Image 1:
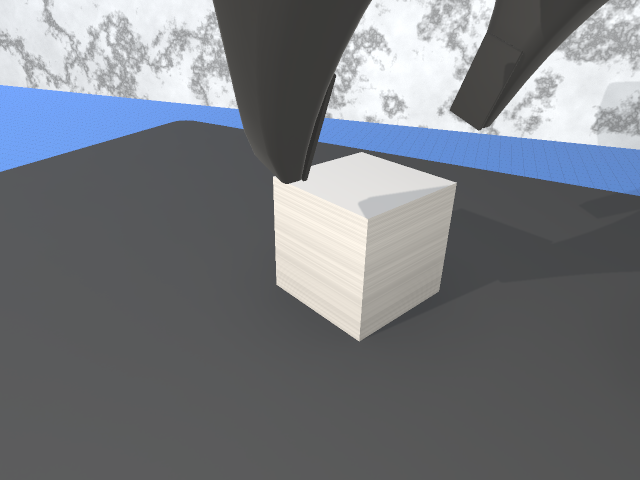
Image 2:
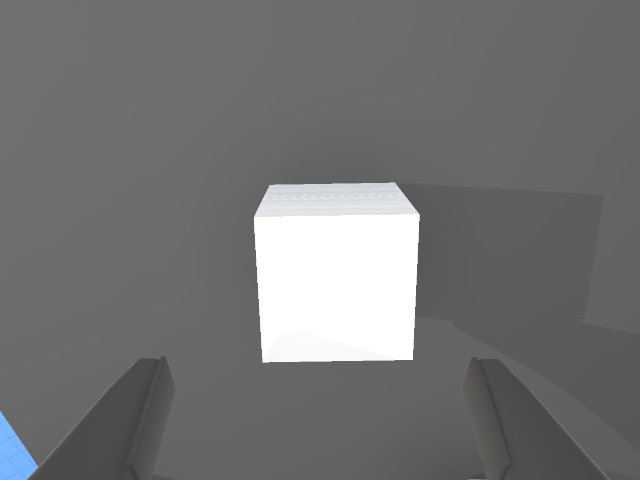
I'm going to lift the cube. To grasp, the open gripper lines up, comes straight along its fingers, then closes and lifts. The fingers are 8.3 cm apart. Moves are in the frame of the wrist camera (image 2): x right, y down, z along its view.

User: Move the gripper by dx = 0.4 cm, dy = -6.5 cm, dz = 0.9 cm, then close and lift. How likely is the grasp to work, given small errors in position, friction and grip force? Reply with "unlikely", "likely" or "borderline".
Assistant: unlikely

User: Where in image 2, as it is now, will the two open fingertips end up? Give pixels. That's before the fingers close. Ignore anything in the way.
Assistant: (195, 147) and (472, 148)

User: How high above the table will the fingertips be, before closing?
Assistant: 4.1 cm

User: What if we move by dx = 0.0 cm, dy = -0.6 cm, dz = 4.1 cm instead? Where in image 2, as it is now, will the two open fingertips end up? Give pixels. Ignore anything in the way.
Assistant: (205, 326) and (432, 326)
